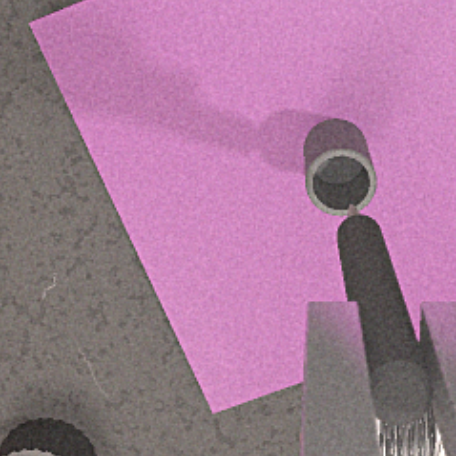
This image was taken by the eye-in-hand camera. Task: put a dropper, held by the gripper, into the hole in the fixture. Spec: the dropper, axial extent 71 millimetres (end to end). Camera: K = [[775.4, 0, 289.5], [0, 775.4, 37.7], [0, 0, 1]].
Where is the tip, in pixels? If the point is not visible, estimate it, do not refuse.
(351,206)

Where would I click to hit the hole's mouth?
(341,183)

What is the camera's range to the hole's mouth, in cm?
18.1 cm

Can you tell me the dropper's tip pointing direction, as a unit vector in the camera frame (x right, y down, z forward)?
[-0.01, -0.13, 0.99]

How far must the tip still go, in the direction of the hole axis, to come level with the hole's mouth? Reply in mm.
6.7 mm

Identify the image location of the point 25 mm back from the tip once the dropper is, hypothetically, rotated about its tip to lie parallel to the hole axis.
(361,260)

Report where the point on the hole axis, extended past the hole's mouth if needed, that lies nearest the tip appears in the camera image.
(343,194)

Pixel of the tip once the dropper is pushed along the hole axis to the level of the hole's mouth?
(349,194)

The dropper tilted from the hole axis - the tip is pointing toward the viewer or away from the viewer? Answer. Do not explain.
away

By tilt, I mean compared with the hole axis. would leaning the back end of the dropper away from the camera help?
yes

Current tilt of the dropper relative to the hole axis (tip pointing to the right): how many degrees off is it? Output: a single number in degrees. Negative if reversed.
-1

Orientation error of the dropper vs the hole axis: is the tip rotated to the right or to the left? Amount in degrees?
1 degree left

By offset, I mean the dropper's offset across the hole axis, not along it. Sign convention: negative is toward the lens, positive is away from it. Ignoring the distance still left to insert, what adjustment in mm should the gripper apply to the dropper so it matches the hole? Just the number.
-3.1

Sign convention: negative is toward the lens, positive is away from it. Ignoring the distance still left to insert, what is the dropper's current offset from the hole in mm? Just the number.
3.1
